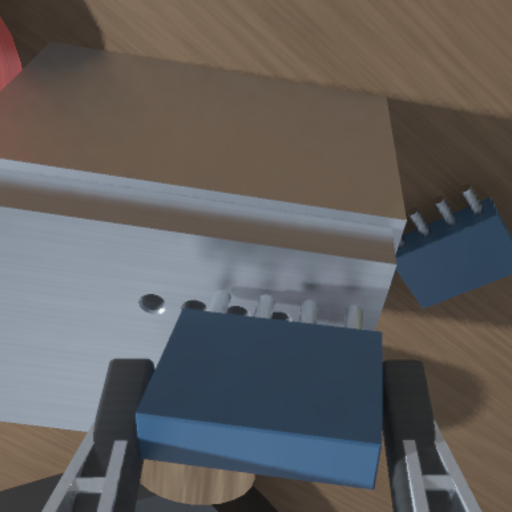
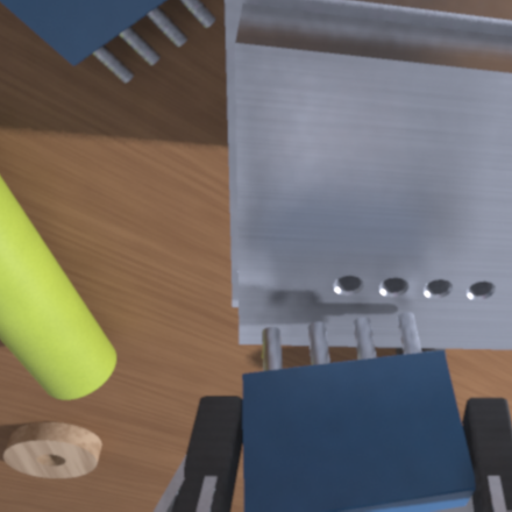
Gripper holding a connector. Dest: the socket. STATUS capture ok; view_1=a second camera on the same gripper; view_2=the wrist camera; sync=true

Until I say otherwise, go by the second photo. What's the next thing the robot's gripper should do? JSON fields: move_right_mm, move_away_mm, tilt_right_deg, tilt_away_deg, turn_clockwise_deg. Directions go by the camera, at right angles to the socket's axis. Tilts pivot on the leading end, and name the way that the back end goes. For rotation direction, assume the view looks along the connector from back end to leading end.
{"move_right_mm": 14.1, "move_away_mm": -4.8, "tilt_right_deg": -4, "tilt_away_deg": -7, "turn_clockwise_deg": 6}
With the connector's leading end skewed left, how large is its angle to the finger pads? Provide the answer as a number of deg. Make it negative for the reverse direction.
8.4
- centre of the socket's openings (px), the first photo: (216, 312)
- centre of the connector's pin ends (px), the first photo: (288, 304)
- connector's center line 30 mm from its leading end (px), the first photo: (259, 440)
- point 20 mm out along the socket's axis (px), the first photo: (197, 402)
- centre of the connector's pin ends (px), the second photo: (339, 323)
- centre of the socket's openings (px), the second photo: (416, 288)
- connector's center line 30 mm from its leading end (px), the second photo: (361, 499)
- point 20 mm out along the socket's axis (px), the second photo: (431, 388)
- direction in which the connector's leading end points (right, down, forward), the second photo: [-0.17, -0.77, 0.61]
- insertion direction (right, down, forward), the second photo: [-0.09, -0.70, 0.70]
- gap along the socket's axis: 2.6 mm
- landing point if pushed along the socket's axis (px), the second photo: (339, 312)
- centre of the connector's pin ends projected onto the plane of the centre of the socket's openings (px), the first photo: (289, 294)
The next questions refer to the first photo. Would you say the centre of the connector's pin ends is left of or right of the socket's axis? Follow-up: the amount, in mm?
right, 12.9 mm
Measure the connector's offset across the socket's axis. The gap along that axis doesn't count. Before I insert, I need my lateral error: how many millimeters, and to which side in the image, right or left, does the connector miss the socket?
12.9 mm, right
